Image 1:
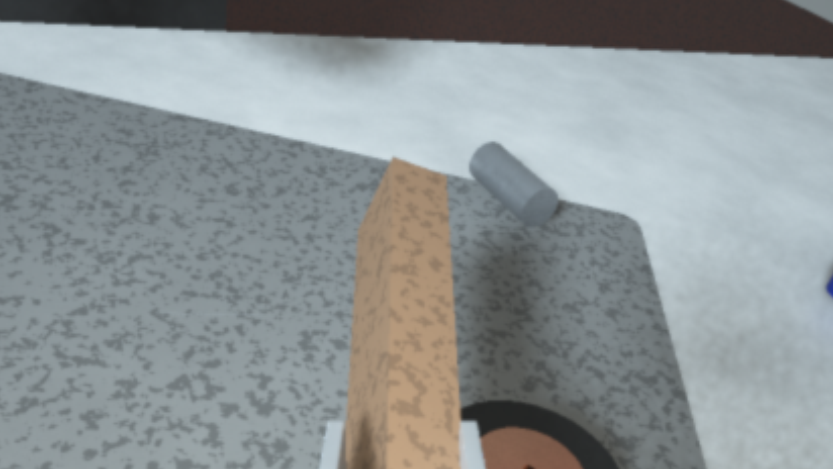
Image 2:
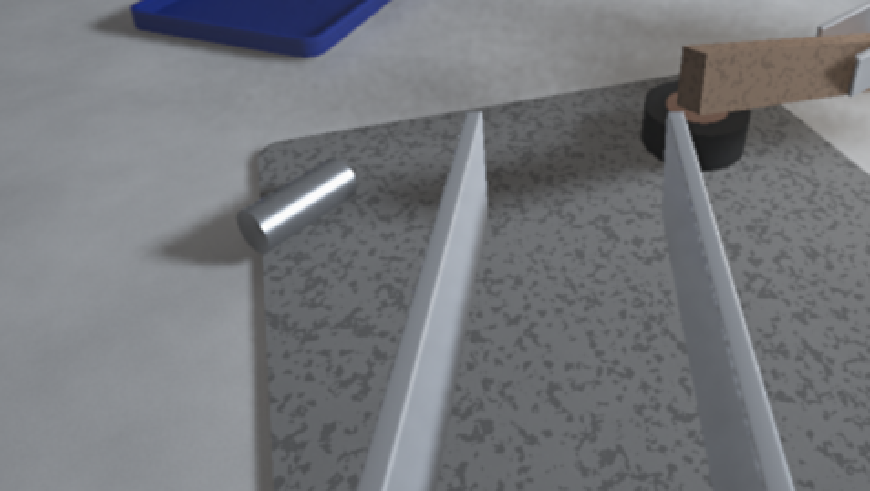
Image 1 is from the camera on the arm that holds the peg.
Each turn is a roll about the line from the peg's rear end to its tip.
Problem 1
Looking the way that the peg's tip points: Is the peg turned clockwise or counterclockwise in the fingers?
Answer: Clockwise

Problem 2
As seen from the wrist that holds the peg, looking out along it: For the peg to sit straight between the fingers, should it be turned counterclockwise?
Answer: Yes
